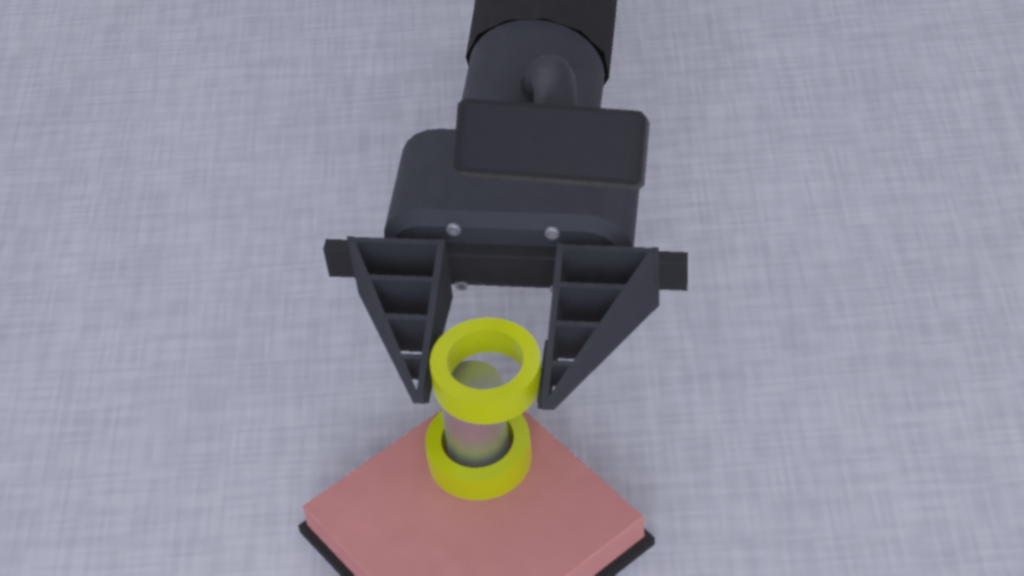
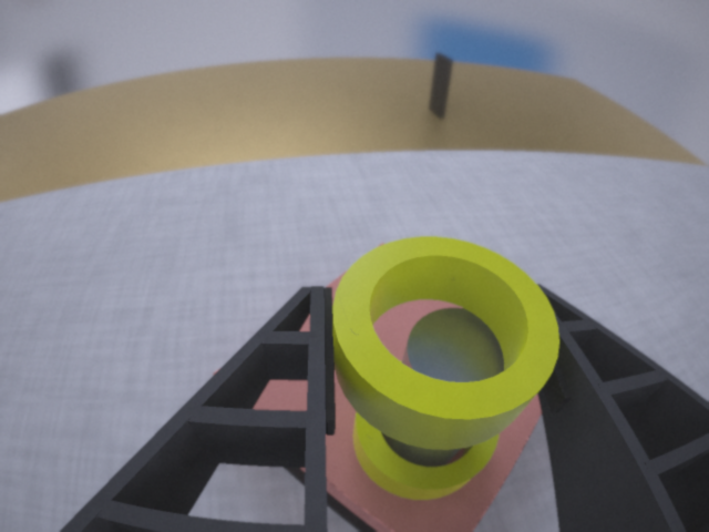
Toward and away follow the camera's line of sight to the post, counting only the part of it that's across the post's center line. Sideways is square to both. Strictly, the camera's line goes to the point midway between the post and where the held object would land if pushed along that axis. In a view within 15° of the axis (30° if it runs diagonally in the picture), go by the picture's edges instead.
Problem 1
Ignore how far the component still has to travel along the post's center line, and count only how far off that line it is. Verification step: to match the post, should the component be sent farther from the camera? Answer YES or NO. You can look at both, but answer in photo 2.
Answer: YES

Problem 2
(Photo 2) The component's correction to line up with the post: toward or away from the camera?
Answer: Away

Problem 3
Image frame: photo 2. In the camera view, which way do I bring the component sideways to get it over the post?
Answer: To the right
